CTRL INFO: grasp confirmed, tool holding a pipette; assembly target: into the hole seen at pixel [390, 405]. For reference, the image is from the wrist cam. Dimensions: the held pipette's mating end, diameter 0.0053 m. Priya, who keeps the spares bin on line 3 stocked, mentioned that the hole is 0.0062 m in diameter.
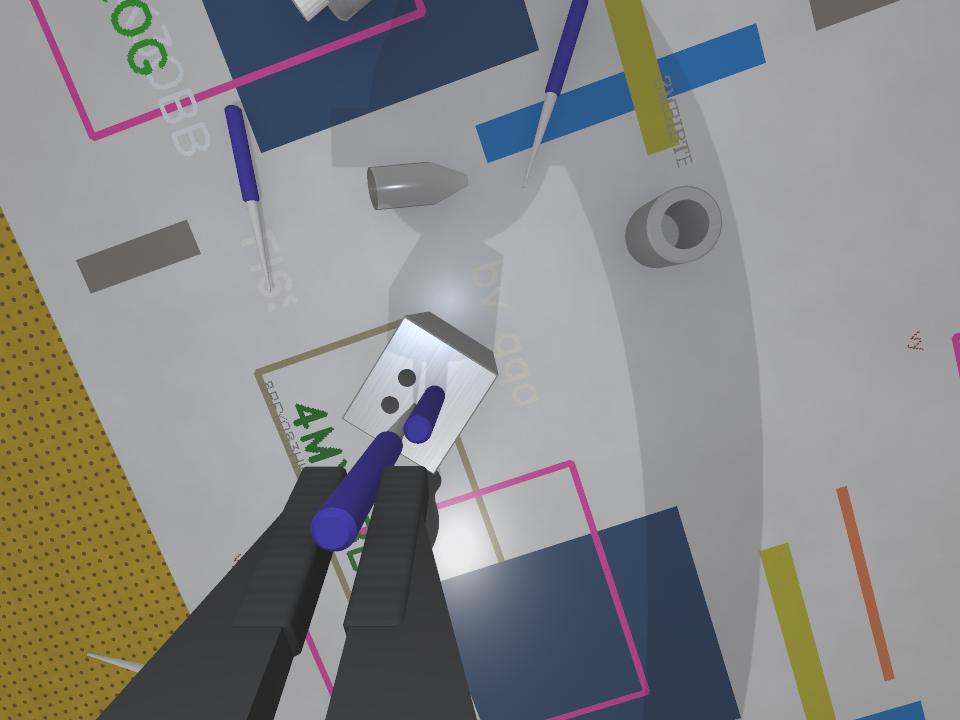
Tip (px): (414, 404)
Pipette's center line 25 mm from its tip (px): (401, 424)
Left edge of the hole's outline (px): (381, 405)
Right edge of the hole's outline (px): (399, 405)
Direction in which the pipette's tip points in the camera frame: [0.00, -0.13, 0.99]
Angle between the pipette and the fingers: 23 deg
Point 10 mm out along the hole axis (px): (383, 412)
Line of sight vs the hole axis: 17 deg
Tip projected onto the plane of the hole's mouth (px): (414, 404)
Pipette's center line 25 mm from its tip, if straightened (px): (401, 424)
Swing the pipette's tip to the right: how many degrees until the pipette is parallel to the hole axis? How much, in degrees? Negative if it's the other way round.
0
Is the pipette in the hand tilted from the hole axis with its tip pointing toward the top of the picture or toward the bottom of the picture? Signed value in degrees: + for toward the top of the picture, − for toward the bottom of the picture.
0
